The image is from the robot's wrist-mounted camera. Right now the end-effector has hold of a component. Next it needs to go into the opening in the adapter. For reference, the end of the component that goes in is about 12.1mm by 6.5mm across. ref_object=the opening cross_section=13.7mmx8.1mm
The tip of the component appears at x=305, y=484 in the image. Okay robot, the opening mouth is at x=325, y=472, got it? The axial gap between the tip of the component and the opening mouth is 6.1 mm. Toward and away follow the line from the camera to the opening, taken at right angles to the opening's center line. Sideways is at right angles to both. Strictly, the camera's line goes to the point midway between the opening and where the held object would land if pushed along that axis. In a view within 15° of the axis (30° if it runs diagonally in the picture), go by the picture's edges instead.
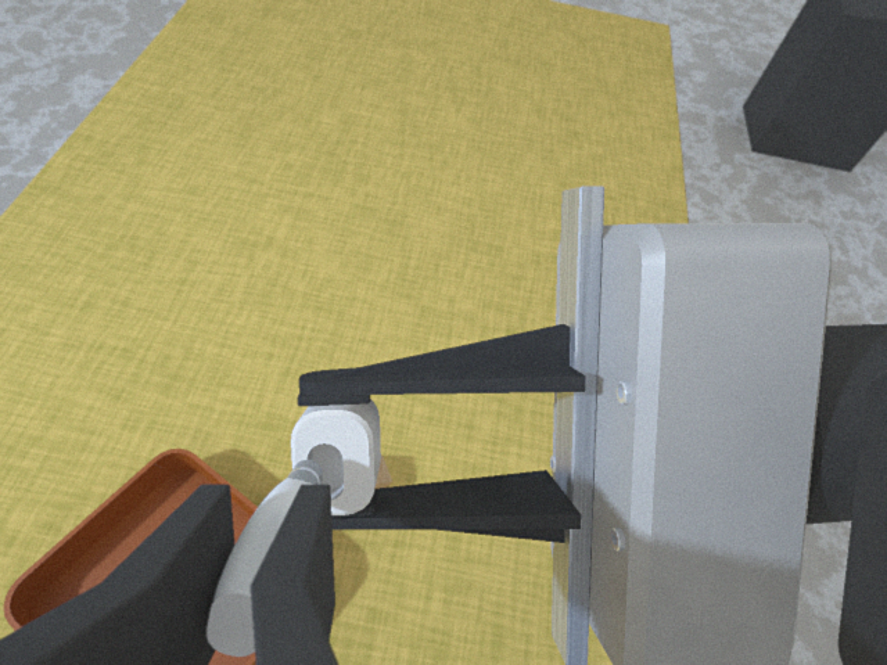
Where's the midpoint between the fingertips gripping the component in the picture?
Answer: x=269, y=546
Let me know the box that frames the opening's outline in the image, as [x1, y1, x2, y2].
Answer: [307, 443, 343, 501]
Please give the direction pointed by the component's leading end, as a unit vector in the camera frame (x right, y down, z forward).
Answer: [0.00, -0.21, 0.98]
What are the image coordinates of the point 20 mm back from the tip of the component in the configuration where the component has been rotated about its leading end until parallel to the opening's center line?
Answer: x=282, y=530
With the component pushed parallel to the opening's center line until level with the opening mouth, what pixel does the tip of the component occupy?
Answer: x=311, y=473
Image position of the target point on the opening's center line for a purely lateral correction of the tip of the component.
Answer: x=320, y=484
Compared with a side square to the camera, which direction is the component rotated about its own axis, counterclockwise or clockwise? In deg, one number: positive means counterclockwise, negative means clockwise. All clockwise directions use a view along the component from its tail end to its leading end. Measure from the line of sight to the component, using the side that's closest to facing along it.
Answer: 13
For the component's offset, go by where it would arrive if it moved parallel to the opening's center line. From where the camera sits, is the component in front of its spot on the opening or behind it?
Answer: behind
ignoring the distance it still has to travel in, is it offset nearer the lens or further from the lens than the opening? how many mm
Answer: further from the lens, 1.4 mm
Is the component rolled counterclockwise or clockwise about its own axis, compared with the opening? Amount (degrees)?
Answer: 15 degrees clockwise
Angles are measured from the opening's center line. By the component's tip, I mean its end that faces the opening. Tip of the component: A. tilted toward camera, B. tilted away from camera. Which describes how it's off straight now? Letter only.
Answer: A
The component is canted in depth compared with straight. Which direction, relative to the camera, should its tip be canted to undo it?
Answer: Away from the camera
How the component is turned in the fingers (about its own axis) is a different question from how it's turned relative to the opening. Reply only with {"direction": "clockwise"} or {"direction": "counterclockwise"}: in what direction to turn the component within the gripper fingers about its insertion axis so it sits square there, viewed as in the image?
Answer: {"direction": "counterclockwise"}
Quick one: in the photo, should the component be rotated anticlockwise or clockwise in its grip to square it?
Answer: It should be rotated anticlockwise in its grip.
